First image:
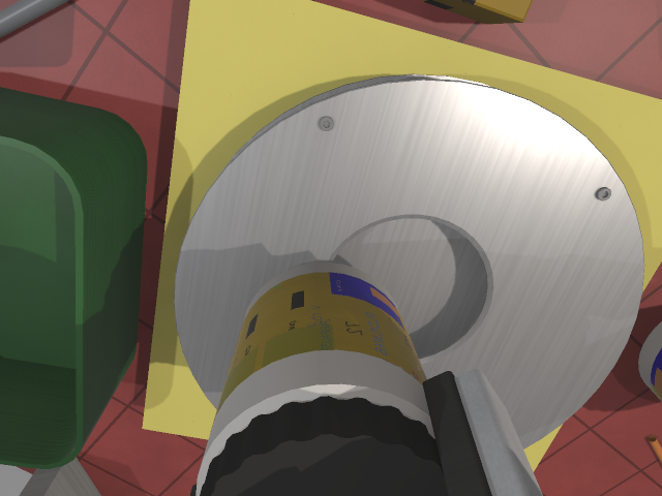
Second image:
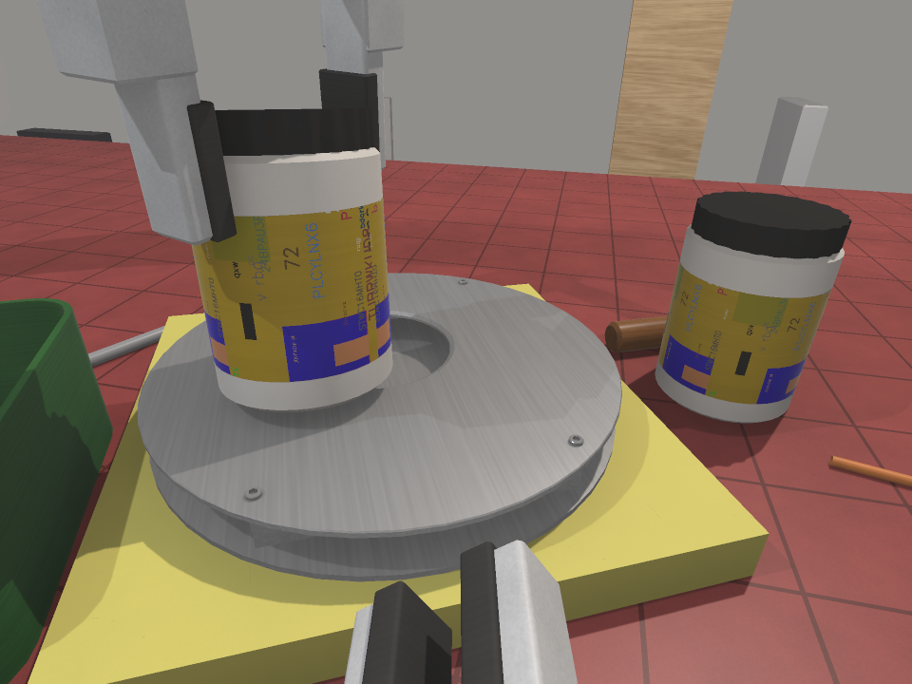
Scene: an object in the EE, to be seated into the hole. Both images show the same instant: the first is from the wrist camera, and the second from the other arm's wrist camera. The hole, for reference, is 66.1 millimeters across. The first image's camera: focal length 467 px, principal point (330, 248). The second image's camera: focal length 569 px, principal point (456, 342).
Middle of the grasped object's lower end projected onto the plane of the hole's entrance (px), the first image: (322, 330)
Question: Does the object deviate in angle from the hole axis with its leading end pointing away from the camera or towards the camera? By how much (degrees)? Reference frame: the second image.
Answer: Towards, 7°
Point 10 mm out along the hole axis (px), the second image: (373, 324)
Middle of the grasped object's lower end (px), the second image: (308, 373)
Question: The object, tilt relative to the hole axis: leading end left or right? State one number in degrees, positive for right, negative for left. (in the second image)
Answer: 0
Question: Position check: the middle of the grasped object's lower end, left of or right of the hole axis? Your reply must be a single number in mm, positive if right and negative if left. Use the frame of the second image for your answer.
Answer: -27
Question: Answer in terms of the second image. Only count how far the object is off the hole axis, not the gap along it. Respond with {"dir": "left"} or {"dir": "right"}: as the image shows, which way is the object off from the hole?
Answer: {"dir": "left"}
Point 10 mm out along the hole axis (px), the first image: (409, 309)
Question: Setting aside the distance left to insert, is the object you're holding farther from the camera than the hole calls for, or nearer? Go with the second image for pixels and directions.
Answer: Nearer
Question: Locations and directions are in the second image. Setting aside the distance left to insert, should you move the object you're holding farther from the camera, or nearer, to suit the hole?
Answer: Farther
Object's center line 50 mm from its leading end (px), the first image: (326, 415)
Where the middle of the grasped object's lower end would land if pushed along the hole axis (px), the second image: (309, 381)
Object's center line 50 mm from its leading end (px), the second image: (293, 245)
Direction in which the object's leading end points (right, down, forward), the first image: [-0.04, -0.31, 0.95]
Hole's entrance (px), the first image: (405, 296)
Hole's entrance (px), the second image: (374, 345)
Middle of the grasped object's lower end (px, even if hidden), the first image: (322, 335)
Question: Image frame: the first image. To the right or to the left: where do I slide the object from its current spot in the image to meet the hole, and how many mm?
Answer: To the right, 35 mm
